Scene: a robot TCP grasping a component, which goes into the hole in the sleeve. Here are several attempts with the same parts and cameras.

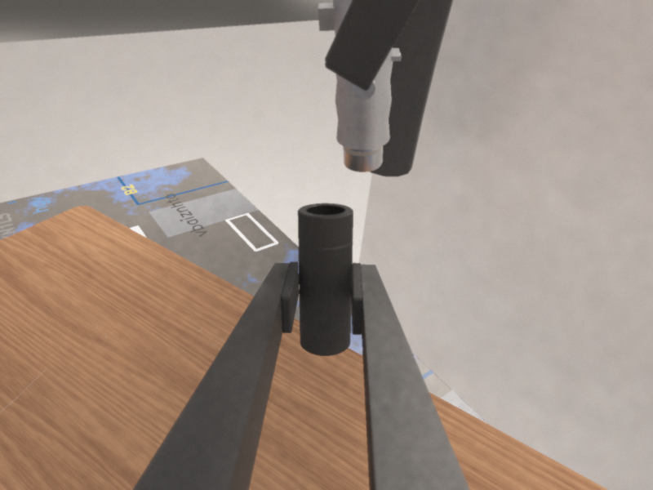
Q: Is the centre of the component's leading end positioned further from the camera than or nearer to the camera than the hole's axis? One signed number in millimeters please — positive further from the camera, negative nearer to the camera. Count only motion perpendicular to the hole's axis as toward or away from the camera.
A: +2
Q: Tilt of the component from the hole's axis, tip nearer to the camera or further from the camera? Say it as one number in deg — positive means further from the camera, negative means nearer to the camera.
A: +20
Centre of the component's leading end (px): (362, 162)

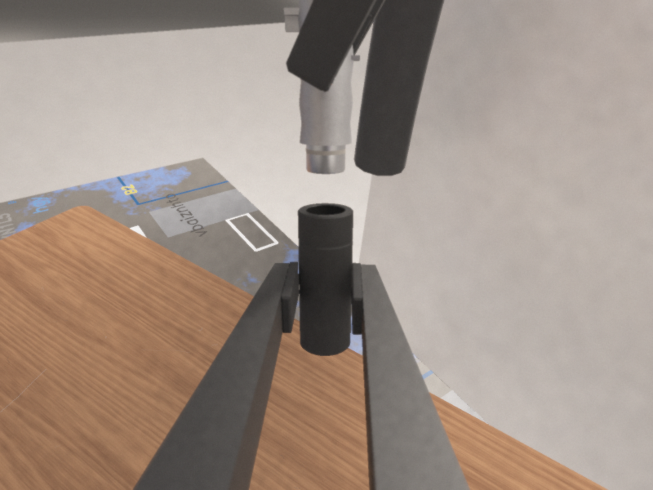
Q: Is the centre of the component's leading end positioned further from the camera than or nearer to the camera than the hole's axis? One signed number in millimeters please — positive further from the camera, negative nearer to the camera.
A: 0
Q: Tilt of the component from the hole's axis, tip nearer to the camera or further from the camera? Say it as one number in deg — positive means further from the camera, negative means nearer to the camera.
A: 0
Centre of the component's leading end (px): (325, 170)

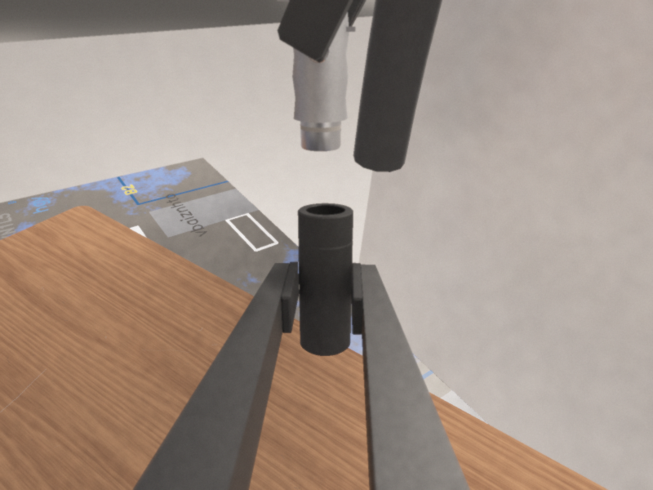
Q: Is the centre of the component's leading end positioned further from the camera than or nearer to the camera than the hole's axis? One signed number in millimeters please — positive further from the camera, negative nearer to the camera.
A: -1
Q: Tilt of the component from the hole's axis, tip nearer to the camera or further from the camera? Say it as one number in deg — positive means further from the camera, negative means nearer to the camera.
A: +5
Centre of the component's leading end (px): (320, 147)

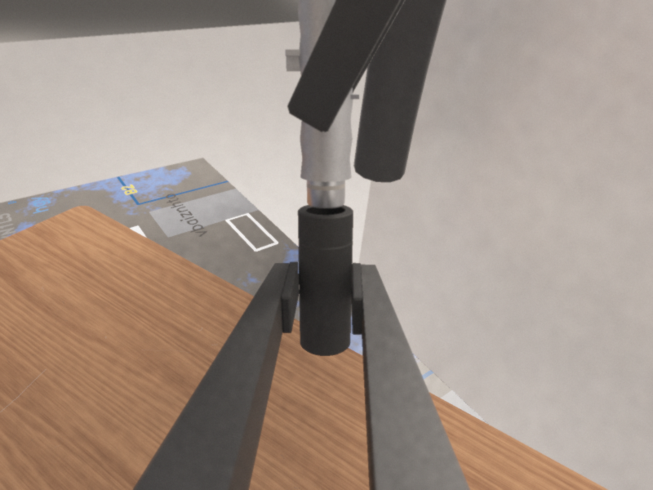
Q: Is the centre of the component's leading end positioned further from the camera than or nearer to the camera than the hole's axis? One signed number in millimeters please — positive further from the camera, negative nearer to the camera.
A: 0
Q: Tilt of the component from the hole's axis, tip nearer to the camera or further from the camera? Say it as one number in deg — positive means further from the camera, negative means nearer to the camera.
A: 0
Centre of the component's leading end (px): (325, 203)

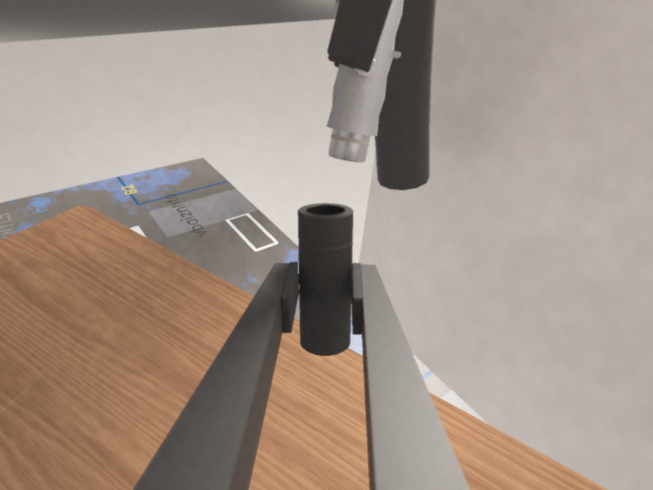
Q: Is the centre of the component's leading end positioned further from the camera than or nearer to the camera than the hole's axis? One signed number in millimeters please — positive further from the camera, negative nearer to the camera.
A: +4
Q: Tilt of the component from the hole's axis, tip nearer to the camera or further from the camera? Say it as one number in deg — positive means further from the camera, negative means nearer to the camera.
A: -1
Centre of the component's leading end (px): (346, 158)

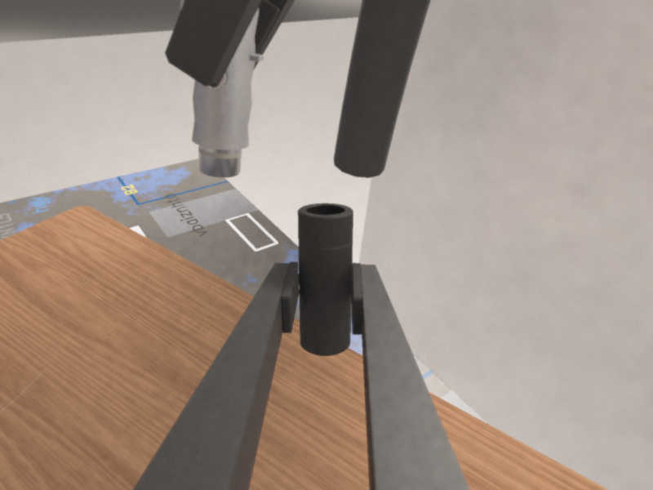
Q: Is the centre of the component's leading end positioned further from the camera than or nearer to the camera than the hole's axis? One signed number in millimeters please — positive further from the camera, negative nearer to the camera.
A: -4
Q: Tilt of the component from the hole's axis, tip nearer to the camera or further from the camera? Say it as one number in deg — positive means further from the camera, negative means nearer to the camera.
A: +7
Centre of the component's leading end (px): (219, 171)

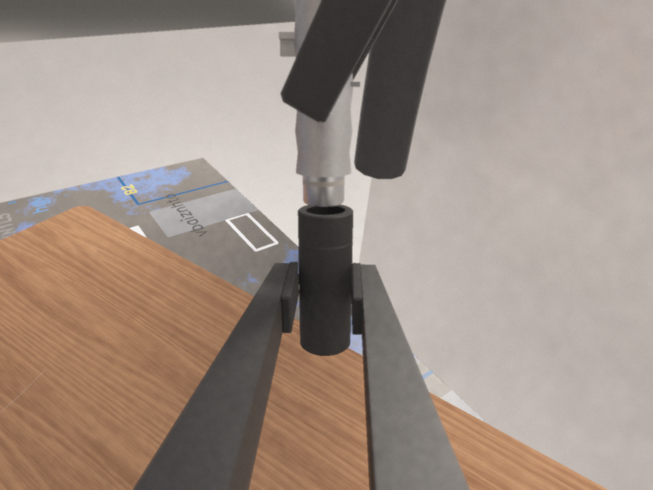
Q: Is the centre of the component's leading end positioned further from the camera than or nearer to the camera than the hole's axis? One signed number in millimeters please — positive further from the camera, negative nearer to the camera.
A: -10
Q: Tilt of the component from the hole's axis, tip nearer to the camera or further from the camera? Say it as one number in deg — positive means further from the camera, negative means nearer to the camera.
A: -1
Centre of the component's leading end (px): (323, 201)

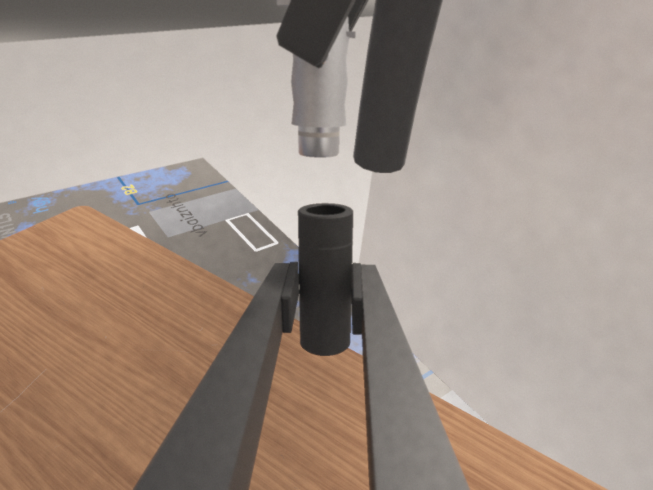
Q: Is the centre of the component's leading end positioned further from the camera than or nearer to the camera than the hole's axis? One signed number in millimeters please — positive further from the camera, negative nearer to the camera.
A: -4
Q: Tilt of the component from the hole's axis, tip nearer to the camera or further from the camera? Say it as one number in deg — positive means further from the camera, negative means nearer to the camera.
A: +1
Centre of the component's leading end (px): (318, 154)
